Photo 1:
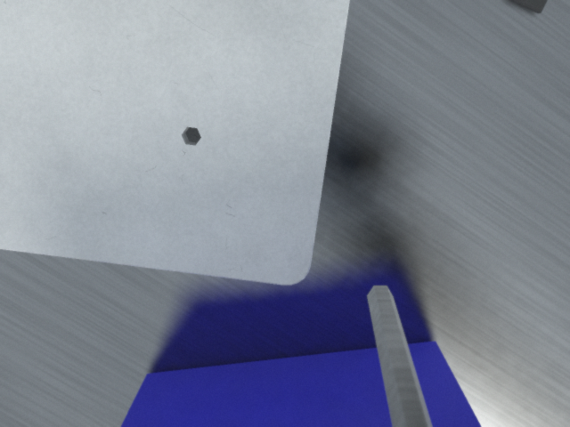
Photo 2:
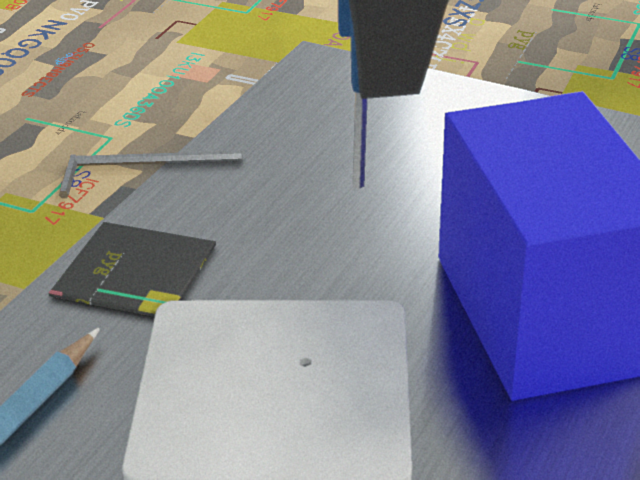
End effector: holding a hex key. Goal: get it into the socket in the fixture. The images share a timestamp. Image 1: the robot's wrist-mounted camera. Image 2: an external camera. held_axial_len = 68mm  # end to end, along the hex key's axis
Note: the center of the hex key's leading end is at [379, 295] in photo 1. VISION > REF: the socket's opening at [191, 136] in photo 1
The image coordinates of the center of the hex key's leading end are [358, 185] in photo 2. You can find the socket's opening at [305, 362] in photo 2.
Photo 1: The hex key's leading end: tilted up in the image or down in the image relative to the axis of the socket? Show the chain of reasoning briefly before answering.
Leading end at [379, 295]
30 mm back along its center line: [407, 407]
If it were straight, that would be at [420, 399]
The difference has a component of 7.4 px down in the image
At about 8.64 px/mm, that's 7.4 / 8.64 = 0.9 mm
Its back end leans asin(0.9 / 30) = 2° that way, so its leading end points up in the image
Final answer: up
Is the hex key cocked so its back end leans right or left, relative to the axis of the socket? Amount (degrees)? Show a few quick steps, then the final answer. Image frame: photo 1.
Leading end at [379, 295]
30 mm back along its center line: [407, 407]
If it were straight, that would be at [420, 399]
The difference has a component of 12.7 px left
At about 9.62 px/mm, that's 12.7 / 9.62 = 1.3 mm
Its back end leans asin(1.3 / 30) = 2° that way, so its leading end points right
Final answer: 2° left
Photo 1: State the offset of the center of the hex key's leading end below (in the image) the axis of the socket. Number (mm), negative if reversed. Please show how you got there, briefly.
Leading end at [379, 295], socket at [191, 136]
Gap along the axis ≈ 38.1 mm
Pushed straight in, it lands at [354, 231]
Its miss has a component of 95.1 px down in the image
Scale that way ≈ 4.61 px/mm
Offset = 95.1 / 4.61 = 20.6 mm
Final answer: 20.6
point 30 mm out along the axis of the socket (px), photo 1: [159, 154]
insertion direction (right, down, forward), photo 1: [0.02, -0.23, 0.97]
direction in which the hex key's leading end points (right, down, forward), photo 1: [0.06, -0.25, 0.97]
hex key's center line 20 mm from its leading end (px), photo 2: [360, 130]
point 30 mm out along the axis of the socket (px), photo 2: [301, 284]
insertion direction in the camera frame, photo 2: [0.03, 0.80, 0.60]
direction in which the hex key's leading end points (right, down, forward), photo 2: [-0.01, 0.78, 0.63]
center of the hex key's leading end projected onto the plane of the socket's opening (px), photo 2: [359, 283]
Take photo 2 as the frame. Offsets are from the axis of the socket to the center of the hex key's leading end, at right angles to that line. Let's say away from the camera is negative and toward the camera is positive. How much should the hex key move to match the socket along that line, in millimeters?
+36.5 mm
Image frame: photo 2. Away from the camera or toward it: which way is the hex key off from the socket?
away
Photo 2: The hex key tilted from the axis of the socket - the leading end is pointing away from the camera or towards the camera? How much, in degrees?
2° away
